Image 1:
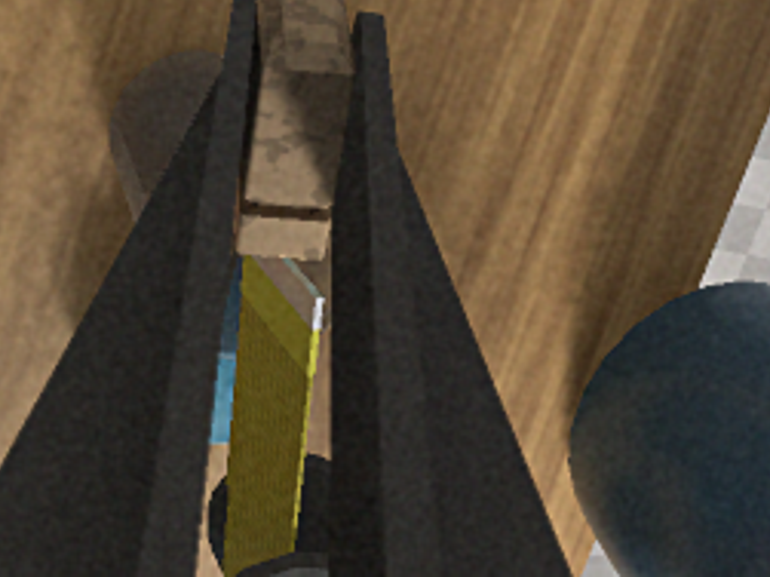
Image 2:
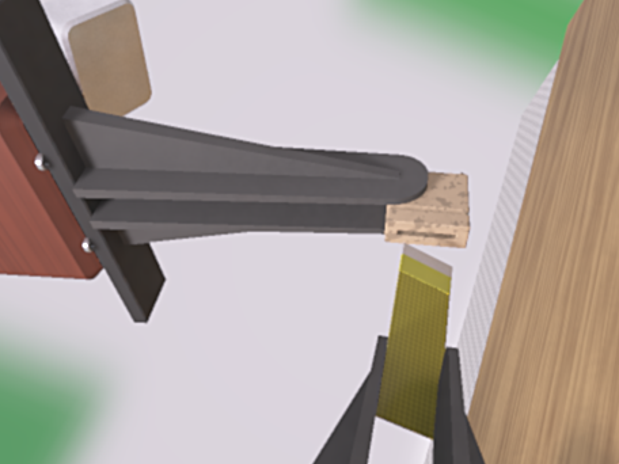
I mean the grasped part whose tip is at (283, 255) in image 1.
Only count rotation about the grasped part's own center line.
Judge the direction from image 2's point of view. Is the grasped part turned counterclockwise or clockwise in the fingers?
clockwise

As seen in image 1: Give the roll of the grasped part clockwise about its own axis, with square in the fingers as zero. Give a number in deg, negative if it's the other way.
-24
